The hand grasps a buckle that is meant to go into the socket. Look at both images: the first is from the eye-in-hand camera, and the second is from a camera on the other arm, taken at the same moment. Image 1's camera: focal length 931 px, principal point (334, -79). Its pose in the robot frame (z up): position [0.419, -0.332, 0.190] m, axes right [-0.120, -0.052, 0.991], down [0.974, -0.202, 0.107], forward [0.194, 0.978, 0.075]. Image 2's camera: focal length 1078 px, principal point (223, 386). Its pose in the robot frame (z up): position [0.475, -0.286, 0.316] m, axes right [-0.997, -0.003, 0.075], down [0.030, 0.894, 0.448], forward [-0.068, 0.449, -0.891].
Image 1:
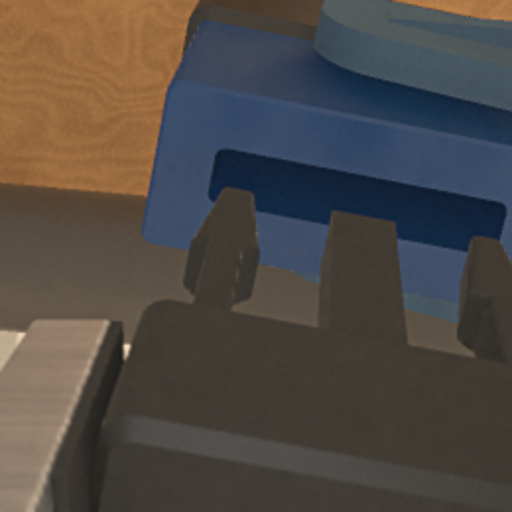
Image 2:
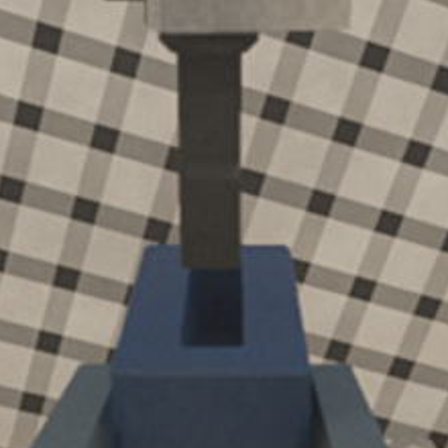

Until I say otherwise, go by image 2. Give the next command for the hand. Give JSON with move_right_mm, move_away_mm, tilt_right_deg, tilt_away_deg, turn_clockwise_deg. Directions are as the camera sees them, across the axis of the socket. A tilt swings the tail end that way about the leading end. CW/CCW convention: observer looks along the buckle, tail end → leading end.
{"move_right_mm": 0.1, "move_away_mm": -0.1, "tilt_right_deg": 0, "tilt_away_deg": 0, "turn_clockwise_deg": 0}
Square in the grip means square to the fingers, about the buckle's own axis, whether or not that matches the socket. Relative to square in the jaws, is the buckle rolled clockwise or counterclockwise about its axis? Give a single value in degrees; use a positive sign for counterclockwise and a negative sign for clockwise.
-12.0
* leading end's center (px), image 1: (357, 240)
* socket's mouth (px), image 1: (357, 202)
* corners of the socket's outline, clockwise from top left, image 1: (216, 146), (509, 203), (495, 257), (206, 201)
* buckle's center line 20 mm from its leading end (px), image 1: (361, 376)
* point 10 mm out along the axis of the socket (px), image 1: (359, 253)
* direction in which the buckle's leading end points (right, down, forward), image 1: [0.01, -0.19, 0.98]
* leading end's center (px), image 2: (213, 230)
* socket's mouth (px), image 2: (214, 296)
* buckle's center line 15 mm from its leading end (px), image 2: (212, 90)
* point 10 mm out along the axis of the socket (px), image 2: (213, 209)
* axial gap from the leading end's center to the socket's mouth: 7.6 mm
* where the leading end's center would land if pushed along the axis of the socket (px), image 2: (213, 296)
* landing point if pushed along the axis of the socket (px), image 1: (356, 203)
